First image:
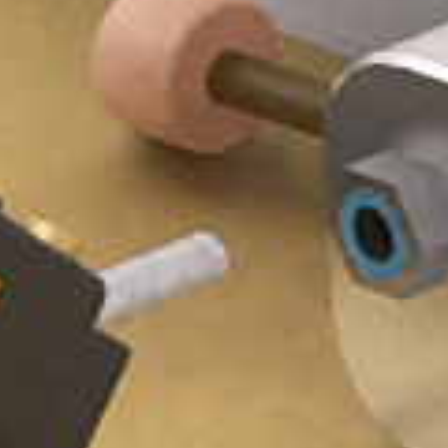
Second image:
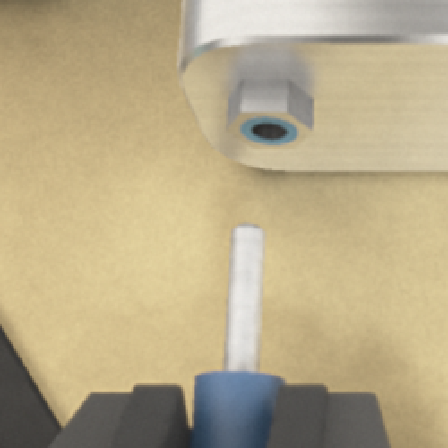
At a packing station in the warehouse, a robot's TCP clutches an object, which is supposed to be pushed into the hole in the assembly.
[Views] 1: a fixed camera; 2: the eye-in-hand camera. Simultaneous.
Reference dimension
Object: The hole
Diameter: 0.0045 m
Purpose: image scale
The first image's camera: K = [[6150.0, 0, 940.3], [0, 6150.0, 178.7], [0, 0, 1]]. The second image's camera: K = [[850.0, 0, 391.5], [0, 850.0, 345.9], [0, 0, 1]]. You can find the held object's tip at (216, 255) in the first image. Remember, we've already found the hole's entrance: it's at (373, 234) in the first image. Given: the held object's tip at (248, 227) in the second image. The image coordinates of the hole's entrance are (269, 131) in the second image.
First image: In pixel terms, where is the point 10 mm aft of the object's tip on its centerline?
(108, 299)
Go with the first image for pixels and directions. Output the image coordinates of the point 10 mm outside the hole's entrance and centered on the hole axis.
(271, 278)
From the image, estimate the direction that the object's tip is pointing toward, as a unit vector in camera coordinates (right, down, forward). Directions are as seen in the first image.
[0.68, -0.30, 0.67]
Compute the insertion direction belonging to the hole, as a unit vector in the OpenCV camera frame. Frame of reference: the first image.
[0.68, -0.31, 0.67]
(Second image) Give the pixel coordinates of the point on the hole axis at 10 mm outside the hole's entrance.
(266, 207)
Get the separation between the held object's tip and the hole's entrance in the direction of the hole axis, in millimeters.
13.7 mm
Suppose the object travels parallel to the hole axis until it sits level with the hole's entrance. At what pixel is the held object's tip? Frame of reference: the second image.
(253, 120)
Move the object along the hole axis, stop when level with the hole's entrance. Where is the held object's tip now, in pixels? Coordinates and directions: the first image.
(357, 197)
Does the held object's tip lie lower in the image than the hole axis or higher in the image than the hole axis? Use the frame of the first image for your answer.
higher
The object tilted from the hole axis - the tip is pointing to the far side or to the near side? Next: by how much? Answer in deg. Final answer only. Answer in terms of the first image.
0 deg
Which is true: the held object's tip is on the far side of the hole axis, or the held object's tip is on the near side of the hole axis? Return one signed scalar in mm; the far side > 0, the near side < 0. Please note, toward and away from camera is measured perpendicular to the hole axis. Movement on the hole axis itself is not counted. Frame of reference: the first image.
0.0
